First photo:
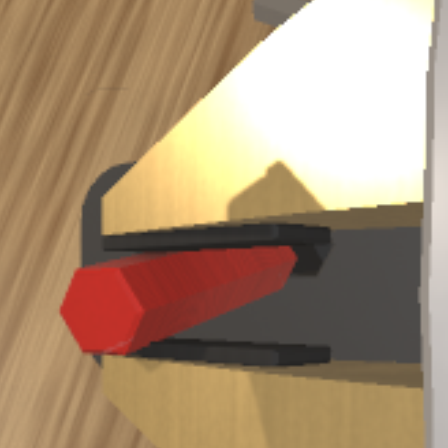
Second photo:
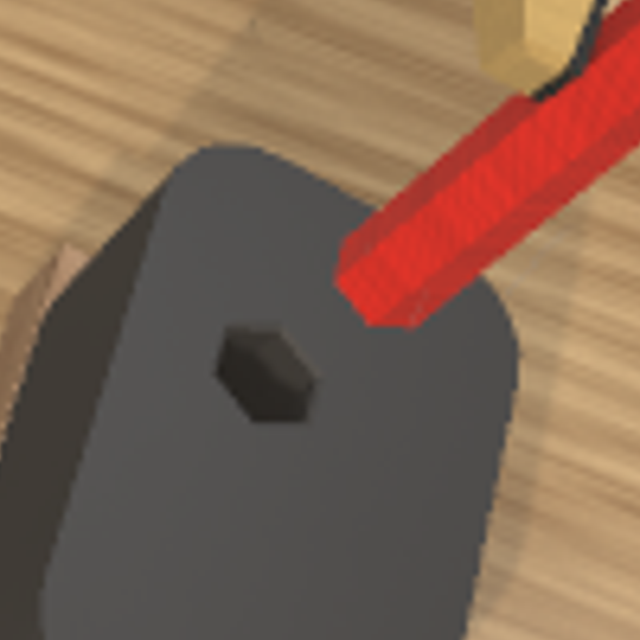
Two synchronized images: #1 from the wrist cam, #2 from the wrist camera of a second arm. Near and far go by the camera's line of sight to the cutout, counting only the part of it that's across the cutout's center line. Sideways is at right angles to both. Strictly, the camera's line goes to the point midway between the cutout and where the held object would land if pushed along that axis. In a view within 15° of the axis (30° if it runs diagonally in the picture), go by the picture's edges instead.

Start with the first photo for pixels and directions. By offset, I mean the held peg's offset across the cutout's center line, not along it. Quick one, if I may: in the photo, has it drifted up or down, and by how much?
Down, 1.6 mm

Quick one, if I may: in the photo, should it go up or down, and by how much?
Up, 1.6 mm

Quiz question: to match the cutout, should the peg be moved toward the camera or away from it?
Away from it

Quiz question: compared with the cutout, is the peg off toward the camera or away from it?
Toward it

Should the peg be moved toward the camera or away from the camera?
away from the camera

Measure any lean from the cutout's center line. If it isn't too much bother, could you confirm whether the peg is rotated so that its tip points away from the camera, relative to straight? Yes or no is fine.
Yes

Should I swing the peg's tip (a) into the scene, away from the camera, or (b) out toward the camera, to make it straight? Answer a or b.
b

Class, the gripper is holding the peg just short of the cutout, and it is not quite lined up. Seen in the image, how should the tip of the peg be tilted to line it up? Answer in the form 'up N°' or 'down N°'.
down 5°
